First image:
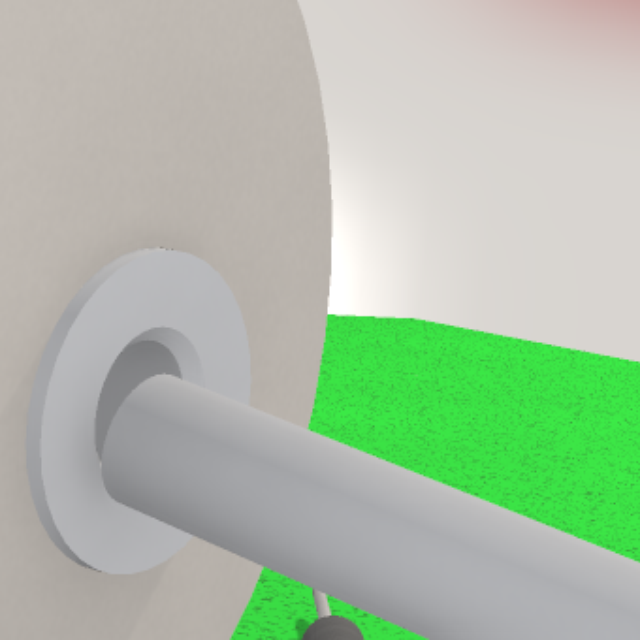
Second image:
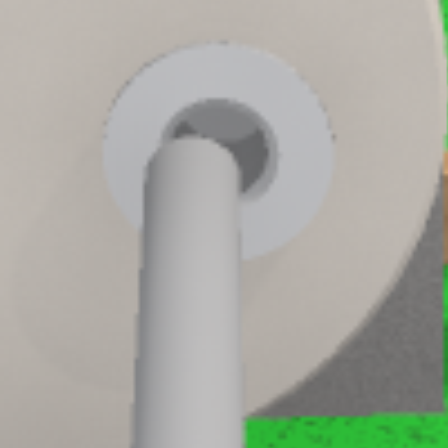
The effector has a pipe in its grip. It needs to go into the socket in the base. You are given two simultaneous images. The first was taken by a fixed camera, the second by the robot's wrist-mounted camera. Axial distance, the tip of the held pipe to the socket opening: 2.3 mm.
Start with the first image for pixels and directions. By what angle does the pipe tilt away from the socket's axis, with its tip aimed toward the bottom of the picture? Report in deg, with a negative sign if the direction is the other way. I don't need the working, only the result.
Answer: -8

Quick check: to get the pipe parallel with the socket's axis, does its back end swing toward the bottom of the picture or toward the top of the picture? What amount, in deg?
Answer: 8° up

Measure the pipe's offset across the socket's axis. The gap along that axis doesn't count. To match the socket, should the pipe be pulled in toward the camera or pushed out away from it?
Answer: Pushed out

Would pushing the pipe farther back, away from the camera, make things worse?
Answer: No

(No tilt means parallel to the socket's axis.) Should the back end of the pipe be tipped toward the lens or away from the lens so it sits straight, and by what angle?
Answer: Toward the lens, 3°

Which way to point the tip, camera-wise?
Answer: Away from the camera.
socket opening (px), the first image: [151, 412]
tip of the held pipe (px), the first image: [146, 439]
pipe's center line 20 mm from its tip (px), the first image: [343, 521]
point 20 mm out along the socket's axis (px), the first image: [347, 454]
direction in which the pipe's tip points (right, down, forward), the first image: [-0.82, -0.25, 0.51]
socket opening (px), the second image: [218, 156]
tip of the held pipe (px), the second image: [192, 178]
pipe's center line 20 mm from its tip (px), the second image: [190, 270]
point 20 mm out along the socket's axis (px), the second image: [211, 221]
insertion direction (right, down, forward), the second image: [0.02, -0.45, 0.89]
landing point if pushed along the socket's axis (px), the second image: [193, 171]
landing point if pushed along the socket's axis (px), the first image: [125, 434]
